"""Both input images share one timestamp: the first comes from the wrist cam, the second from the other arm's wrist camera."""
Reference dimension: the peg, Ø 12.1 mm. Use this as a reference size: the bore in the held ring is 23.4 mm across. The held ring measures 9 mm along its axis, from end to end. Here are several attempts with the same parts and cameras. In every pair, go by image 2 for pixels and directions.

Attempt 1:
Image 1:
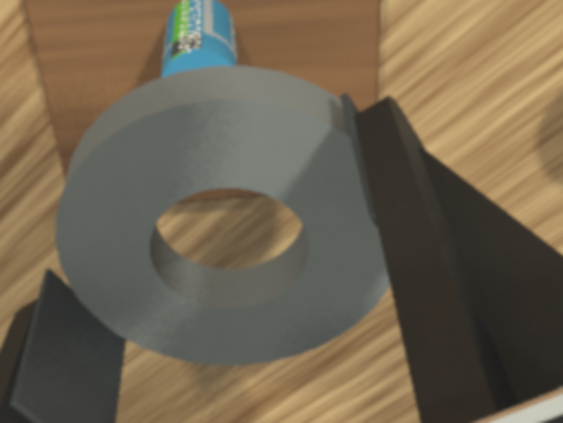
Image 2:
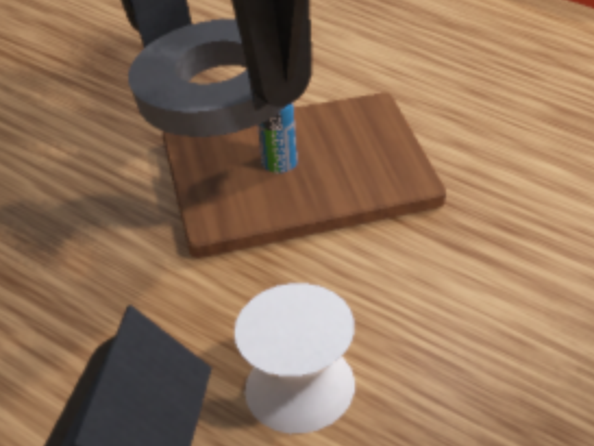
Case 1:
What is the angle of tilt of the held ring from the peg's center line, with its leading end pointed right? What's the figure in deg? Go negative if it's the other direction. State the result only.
6
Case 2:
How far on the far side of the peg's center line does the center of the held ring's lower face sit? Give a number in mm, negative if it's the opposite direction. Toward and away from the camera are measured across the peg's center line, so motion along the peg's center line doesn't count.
-5.2

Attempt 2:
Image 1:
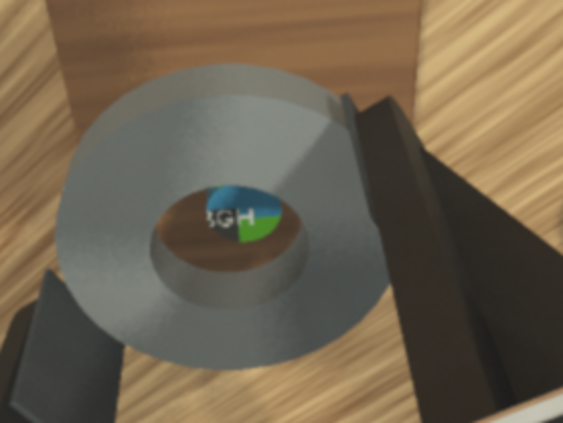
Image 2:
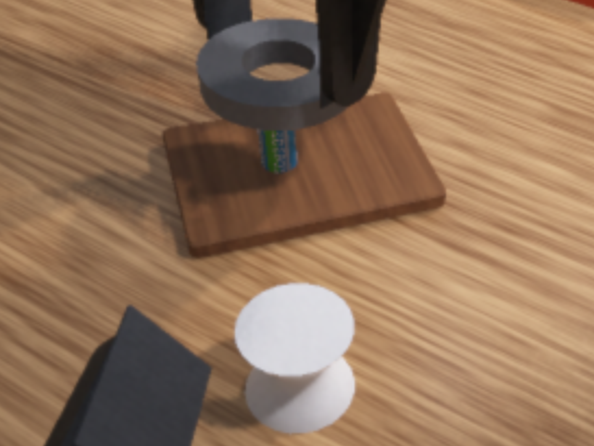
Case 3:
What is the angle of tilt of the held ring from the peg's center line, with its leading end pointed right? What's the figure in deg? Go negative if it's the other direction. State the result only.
0
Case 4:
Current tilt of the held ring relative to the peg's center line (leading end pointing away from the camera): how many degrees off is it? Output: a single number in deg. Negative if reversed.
0
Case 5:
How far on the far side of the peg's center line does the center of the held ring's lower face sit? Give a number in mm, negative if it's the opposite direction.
2.9

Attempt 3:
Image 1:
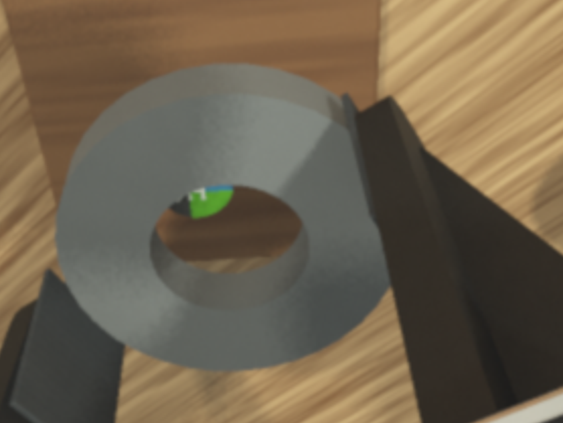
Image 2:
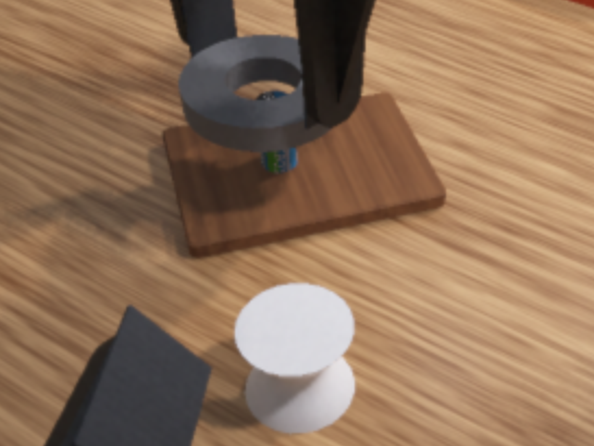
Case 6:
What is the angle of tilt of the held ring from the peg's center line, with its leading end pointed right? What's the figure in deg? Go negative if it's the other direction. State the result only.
0
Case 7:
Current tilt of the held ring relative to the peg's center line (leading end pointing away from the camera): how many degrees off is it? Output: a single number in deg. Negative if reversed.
0
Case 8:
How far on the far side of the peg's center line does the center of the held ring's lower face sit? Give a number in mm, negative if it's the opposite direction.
-5.6

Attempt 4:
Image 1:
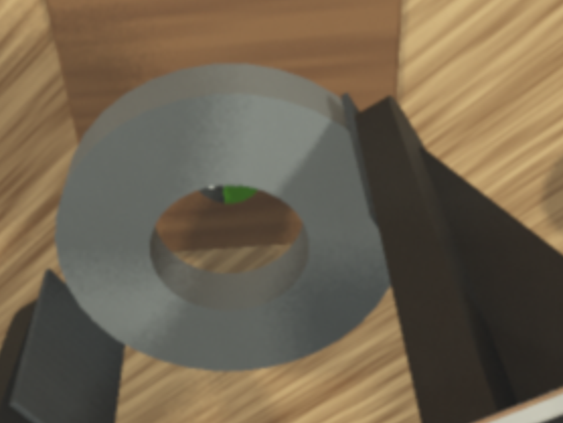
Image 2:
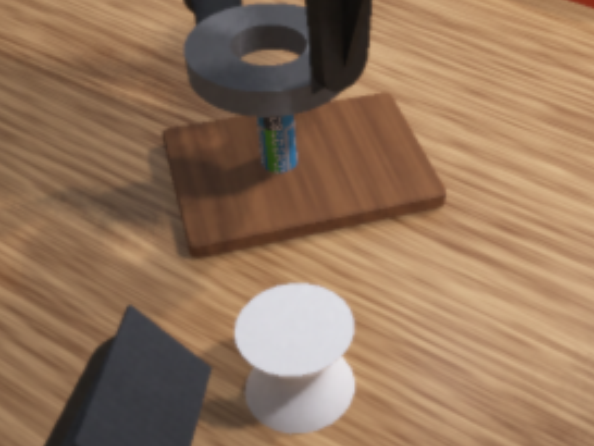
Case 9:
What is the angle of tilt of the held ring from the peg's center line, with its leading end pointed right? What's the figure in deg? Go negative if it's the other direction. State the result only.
0
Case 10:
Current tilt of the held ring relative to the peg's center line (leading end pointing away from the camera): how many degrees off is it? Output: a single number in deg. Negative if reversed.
0
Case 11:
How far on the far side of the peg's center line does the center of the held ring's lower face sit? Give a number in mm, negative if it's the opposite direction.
0.0

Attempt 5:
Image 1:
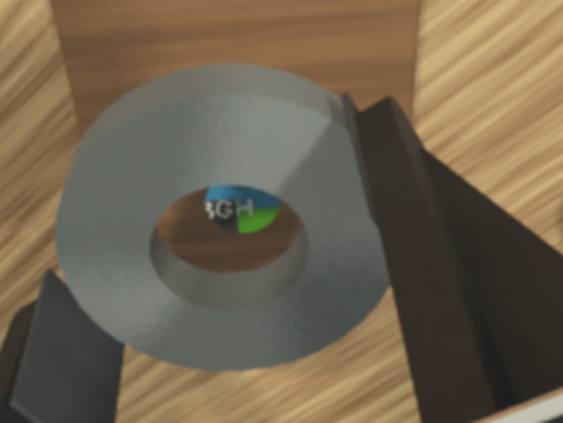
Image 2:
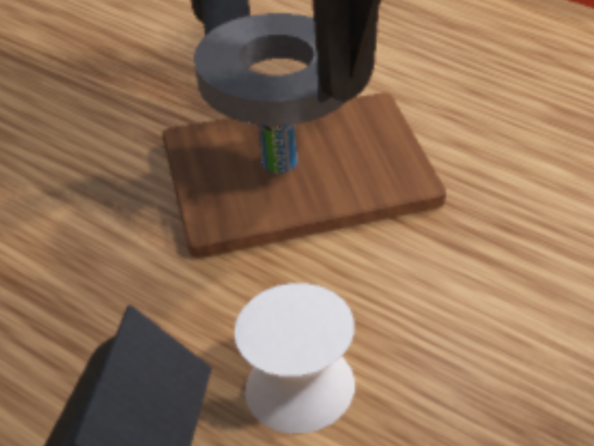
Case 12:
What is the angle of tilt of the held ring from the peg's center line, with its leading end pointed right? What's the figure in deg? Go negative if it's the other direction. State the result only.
0
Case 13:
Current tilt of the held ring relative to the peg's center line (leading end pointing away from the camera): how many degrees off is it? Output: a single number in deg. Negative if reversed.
0
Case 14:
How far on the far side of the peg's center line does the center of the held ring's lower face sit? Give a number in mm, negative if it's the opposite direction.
2.5
